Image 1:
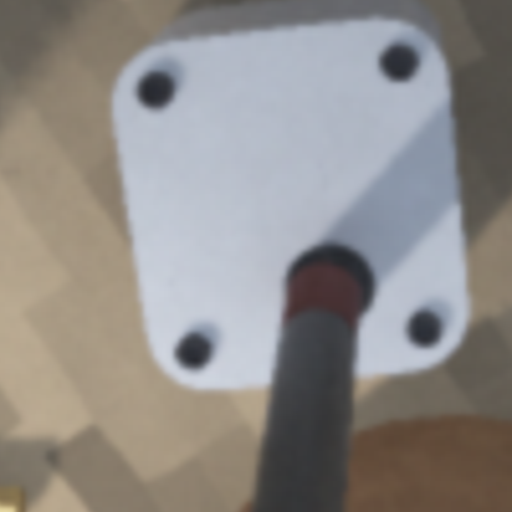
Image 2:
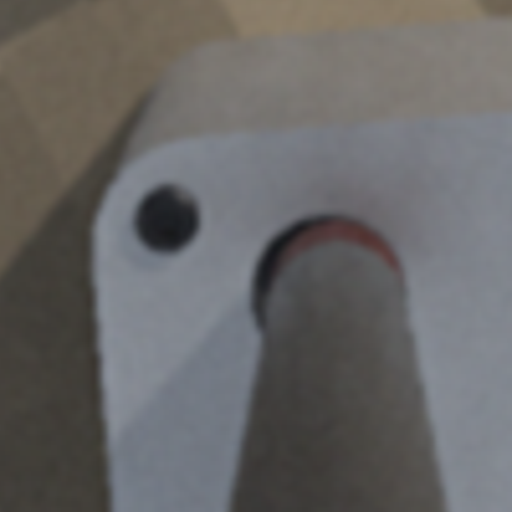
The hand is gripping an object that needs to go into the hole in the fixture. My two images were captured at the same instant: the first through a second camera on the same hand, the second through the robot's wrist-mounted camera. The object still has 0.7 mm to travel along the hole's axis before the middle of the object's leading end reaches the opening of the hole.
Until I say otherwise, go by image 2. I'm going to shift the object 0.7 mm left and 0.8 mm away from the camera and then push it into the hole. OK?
No. Tilt the object's rear end 9° away from the camera, pivoting on its leading end. Then make that move, and slide it straight in.
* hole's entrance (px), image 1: (329, 287)
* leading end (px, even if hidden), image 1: (323, 294)
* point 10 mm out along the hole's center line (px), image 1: (326, 310)
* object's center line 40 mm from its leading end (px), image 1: (303, 463)
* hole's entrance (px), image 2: (327, 293)
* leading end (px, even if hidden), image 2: (337, 286)
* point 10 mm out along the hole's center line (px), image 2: (325, 338)
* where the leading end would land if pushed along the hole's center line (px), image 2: (337, 283)
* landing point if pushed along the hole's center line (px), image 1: (324, 293)
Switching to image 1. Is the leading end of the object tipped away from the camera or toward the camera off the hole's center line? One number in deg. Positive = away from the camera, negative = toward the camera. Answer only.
-9
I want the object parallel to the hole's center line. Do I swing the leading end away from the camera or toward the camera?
away
